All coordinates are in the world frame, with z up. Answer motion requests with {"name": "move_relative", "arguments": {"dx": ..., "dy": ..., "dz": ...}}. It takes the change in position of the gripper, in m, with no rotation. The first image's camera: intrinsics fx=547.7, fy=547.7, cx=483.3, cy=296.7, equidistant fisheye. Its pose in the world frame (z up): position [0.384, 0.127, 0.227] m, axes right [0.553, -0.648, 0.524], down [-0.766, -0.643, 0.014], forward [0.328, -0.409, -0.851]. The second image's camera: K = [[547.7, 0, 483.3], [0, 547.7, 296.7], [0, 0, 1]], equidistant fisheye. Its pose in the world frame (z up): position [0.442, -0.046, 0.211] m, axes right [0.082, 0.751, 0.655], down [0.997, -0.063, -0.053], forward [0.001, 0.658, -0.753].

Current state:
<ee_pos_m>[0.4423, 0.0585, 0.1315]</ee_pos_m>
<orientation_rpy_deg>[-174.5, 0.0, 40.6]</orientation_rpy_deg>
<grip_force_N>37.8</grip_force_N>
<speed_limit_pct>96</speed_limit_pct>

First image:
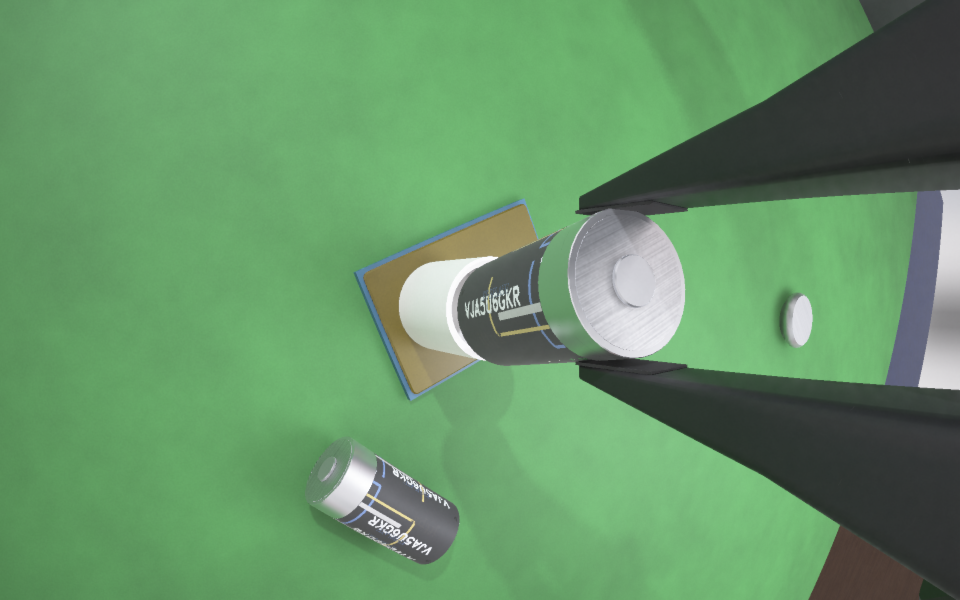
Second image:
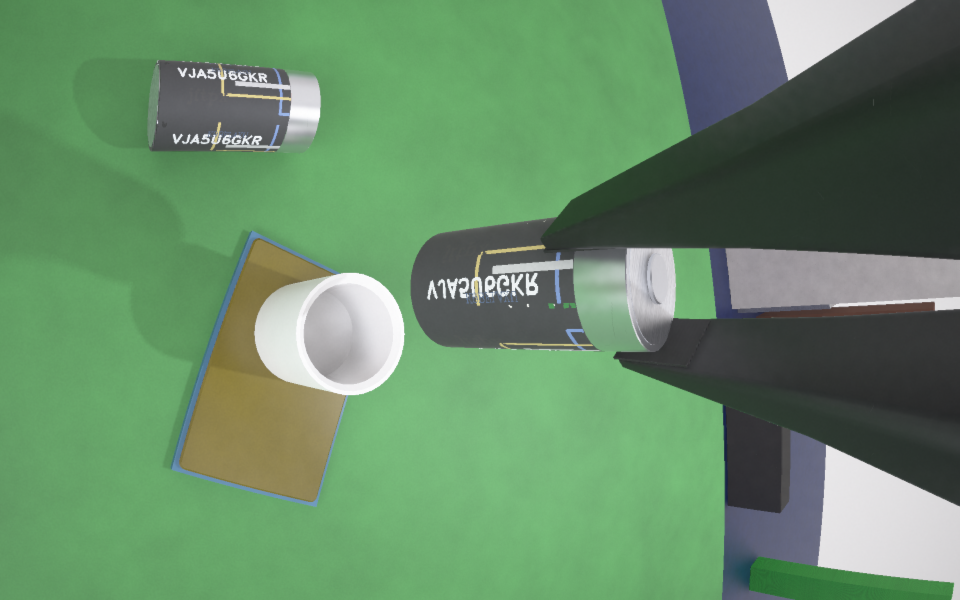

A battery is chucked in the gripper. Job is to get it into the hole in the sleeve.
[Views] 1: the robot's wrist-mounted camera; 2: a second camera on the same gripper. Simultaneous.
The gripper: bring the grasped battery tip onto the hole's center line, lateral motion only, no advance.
{"name": "move_relative", "arguments": {"dx": 0.0114, "dy": -0.0139, "dz": 0.0000}}
